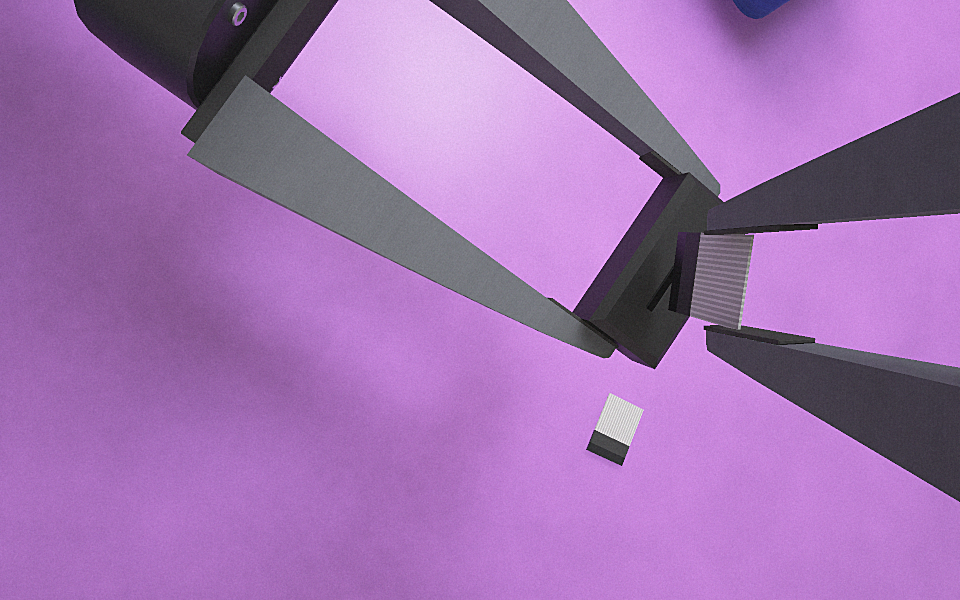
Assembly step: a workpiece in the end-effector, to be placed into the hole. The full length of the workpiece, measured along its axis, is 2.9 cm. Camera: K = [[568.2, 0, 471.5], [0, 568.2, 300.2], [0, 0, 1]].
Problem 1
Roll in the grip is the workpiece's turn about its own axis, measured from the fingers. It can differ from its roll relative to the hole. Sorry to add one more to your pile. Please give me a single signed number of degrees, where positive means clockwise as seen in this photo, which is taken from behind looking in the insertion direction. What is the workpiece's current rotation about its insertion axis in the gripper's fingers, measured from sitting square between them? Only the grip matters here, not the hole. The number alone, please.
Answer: 6
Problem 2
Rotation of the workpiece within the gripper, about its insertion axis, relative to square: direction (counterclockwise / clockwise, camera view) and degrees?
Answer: clockwise, 6°
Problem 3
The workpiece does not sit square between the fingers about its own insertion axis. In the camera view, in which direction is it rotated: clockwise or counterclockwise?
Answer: Clockwise
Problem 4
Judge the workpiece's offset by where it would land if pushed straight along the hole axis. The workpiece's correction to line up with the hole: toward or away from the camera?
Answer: Away
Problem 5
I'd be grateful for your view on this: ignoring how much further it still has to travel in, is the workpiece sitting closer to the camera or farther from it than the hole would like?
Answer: closer
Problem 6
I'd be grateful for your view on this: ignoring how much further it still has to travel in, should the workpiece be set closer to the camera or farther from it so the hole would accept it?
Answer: farther
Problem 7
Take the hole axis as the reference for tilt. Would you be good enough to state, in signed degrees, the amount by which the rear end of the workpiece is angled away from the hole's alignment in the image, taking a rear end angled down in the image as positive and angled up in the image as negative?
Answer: +3°
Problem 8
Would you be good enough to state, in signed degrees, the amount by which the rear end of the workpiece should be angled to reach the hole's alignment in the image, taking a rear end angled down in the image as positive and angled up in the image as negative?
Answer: -3°
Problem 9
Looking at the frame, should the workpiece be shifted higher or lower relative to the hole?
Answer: Lower
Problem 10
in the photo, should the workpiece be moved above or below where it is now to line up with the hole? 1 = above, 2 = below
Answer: 2
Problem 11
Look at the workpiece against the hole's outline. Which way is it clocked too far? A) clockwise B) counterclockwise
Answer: B
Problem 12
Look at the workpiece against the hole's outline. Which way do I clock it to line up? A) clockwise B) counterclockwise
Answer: A
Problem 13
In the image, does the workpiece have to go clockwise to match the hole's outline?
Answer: Yes.
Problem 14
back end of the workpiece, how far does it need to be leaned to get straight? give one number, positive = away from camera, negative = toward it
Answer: +2°
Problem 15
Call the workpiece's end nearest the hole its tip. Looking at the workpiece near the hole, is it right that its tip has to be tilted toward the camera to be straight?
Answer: Yes
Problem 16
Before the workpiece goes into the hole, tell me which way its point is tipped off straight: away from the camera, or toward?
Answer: Away
